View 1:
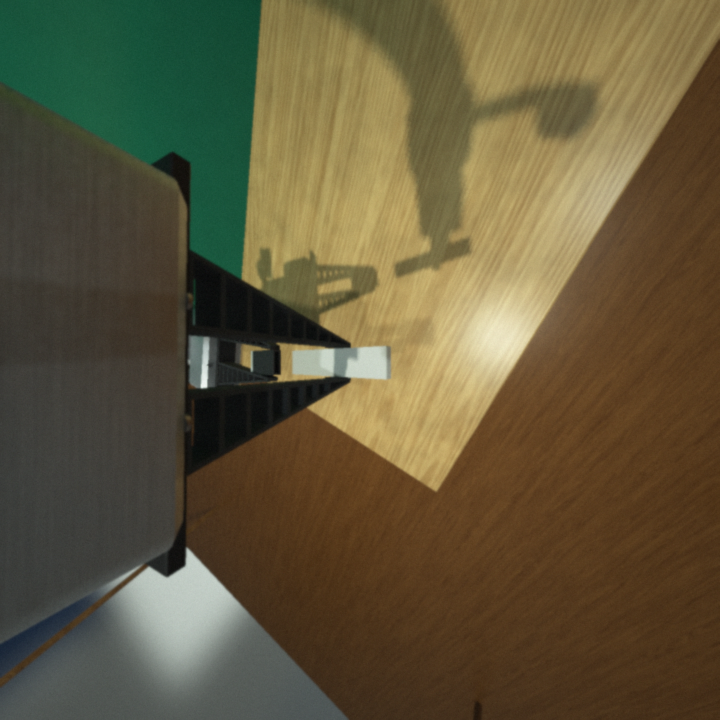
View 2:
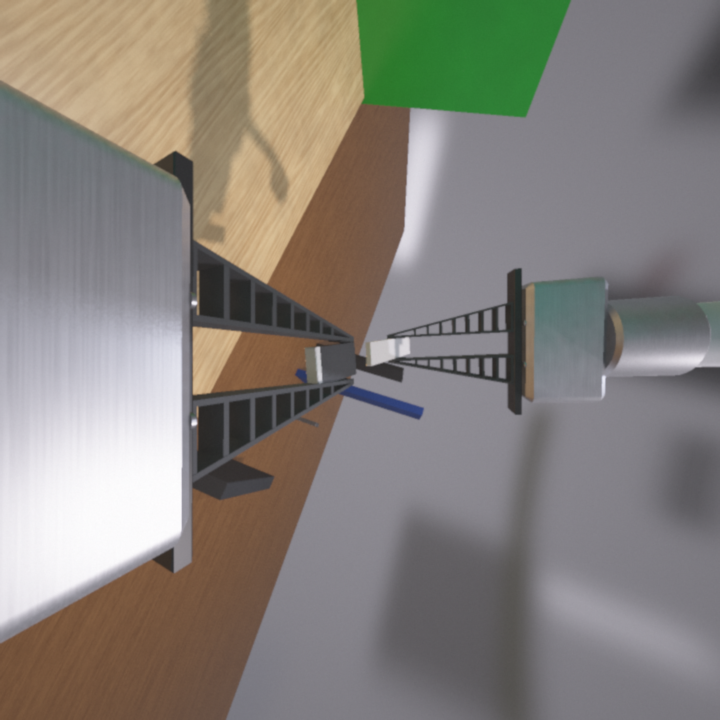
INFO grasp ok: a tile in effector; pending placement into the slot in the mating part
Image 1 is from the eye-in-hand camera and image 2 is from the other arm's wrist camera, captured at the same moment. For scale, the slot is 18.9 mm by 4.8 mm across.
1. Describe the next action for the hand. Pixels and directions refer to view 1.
It's lined up and straight, so push it straight in.

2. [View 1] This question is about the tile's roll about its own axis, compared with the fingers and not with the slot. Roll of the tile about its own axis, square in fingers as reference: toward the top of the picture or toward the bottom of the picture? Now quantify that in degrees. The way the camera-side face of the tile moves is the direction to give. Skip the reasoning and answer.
0.0°
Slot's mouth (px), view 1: (277, 362)
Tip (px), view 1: (294, 362)
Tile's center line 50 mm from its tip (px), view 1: (335, 362)
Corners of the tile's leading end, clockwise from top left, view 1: (292, 350), (297, 351), (296, 373), (292, 374)
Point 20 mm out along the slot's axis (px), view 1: (289, 362)
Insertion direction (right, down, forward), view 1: [-0.72, 0.01, 0.69]
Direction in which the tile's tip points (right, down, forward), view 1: [-0.72, 0.01, 0.69]
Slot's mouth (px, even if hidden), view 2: (350, 358)
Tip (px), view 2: (368, 354)
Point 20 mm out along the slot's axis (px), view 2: (364, 355)
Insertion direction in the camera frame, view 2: [-0.46, 0.12, -0.88]
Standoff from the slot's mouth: 27.4 mm
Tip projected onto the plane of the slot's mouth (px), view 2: (350, 358)
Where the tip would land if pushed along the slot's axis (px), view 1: (277, 362)

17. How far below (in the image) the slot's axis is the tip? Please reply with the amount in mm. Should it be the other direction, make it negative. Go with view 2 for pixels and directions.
0.0

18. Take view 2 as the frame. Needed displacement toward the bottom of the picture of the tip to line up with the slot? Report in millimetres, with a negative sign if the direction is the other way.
0.0
